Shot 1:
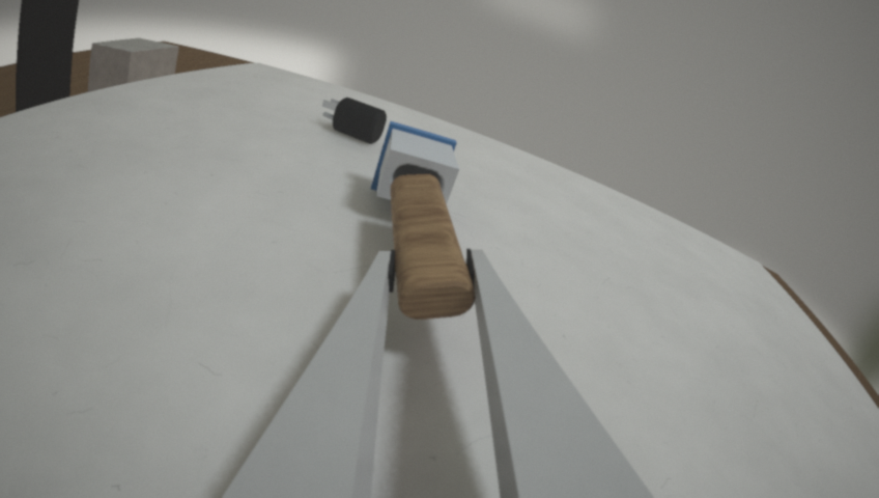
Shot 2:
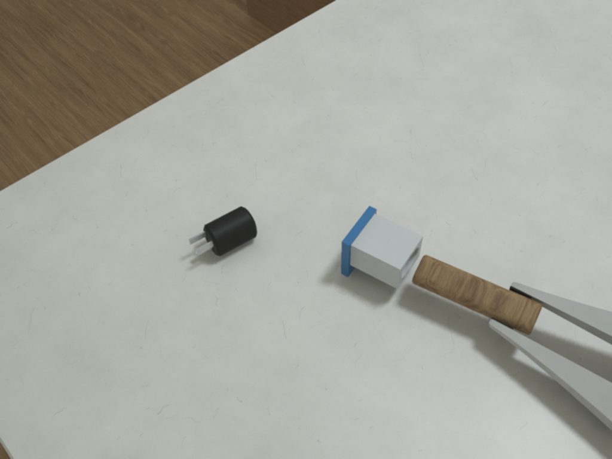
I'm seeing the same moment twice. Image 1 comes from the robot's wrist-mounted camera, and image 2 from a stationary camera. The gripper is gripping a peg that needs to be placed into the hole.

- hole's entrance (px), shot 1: (417, 182)
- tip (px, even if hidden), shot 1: (414, 187)
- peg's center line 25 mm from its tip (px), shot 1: (419, 208)
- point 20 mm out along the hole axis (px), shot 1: (418, 197)
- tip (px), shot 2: (418, 268)
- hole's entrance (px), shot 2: (410, 262)
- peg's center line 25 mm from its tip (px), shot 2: (447, 281)
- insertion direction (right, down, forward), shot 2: [-0.84, -0.42, 0.35]
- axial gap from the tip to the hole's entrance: 0.80 cm
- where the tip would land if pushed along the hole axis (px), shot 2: (409, 264)
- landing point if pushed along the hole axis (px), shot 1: (414, 181)
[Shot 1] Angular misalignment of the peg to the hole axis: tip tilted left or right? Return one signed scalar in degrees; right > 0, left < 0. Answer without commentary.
-3
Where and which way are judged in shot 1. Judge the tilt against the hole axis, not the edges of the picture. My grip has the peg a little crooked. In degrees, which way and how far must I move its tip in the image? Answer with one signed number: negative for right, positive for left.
-3°
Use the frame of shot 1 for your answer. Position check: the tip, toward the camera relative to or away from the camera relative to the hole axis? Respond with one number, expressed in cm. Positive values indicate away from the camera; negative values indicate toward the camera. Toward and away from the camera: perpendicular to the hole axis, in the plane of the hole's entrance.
-0.06
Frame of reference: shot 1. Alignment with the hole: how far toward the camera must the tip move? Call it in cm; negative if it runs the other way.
-0.06
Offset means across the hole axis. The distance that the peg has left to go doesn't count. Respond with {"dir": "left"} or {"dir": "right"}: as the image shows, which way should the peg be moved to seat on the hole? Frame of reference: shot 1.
{"dir": "right"}
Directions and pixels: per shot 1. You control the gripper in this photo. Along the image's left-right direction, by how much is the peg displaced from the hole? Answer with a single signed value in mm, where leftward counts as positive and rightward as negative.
+1.6 mm
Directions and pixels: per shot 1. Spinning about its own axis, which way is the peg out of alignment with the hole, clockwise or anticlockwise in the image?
It's out anticlockwise.
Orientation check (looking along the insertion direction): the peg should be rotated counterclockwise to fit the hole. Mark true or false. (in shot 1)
False
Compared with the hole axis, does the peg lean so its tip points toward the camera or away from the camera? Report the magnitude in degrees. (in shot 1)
1° toward
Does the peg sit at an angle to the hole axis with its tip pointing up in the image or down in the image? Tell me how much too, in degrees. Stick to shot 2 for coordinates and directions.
3° down
